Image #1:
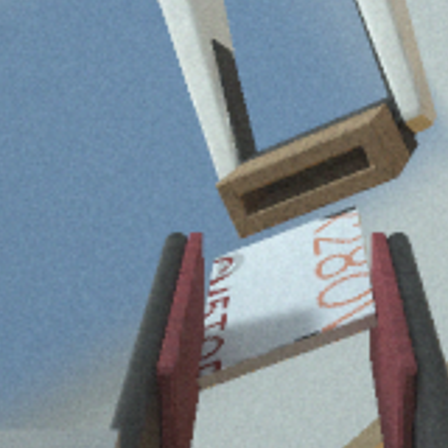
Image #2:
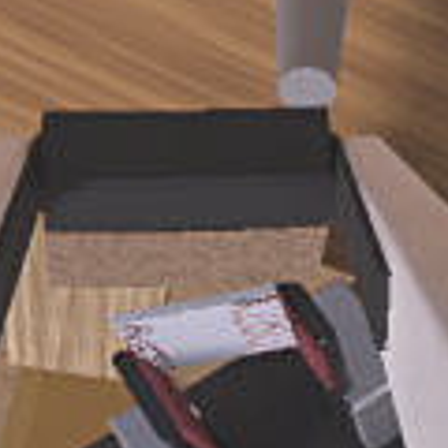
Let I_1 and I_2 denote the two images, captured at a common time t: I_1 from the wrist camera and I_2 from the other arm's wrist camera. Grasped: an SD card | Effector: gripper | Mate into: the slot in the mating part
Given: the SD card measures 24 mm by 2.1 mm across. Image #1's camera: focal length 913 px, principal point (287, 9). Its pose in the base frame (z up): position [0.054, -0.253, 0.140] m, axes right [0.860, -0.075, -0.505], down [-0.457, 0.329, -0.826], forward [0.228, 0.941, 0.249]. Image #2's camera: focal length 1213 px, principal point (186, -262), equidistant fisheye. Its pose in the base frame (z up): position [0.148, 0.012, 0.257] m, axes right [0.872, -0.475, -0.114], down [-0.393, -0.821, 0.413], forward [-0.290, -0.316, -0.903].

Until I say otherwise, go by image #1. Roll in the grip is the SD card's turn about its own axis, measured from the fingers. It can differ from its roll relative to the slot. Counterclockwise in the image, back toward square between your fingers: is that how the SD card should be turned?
No
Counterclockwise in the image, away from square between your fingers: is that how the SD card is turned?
Yes
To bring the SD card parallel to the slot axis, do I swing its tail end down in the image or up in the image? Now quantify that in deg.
up, 4 degrees
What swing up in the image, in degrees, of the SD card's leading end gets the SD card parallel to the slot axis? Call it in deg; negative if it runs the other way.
-4
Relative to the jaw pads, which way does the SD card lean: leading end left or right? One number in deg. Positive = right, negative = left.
0
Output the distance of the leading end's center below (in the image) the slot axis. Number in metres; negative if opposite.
0.002
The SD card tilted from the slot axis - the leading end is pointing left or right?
left
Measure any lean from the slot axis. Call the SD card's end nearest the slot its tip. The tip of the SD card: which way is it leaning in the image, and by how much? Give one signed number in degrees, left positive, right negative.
17°
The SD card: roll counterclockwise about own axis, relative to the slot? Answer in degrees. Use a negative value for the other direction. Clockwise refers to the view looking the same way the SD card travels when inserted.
-5
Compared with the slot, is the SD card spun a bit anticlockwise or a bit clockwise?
clockwise
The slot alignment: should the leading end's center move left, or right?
left
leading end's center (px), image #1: (287, 237)
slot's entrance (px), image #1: (303, 182)
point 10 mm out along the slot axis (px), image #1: (286, 199)
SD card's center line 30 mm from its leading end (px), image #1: (287, 343)
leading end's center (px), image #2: (192, 305)
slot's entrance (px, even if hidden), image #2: (181, 250)
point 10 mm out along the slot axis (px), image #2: (178, 286)
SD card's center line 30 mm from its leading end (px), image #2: (224, 350)
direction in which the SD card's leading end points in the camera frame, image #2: [-0.18, -0.66, -0.73]
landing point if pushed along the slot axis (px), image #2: (199, 227)
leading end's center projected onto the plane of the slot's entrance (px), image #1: (323, 194)
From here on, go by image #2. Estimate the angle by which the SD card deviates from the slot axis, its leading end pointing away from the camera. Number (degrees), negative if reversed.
-13
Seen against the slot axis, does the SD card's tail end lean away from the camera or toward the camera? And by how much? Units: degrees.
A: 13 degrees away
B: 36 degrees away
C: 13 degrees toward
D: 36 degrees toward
A
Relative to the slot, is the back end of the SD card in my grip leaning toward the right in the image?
Yes
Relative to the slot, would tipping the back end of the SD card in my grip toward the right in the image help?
No
